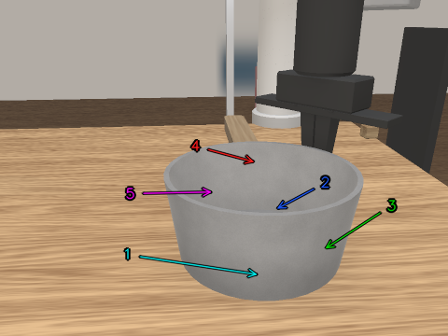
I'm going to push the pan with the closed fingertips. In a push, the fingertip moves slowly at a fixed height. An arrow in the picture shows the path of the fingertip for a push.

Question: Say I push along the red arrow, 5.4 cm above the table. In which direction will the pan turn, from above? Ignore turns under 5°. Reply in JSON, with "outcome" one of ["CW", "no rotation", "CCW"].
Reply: {"outcome": "CW"}

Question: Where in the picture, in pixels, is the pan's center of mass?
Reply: (258, 214)

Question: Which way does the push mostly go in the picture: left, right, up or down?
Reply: right

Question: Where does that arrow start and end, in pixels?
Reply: From (208, 149) to (252, 161)
